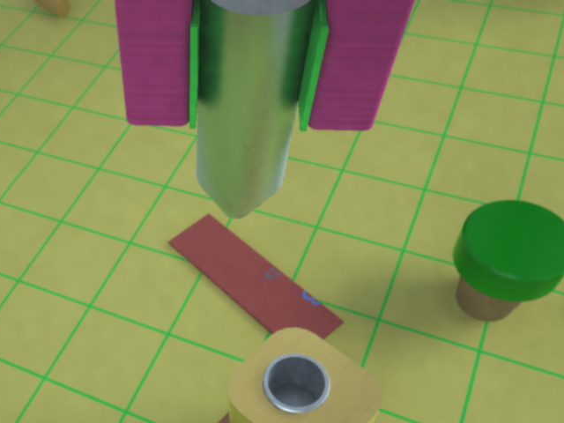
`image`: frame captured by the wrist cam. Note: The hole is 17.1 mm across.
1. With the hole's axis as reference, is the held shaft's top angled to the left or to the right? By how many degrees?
5 degrees right
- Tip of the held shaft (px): [236, 208]
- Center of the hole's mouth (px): [296, 381]
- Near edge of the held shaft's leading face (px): [234, 218]
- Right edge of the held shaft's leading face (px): [250, 209]
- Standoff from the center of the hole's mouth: 75 mm
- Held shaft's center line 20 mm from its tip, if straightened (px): [234, 130]
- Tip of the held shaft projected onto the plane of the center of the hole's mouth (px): [238, 377]
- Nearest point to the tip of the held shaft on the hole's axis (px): [322, 210]
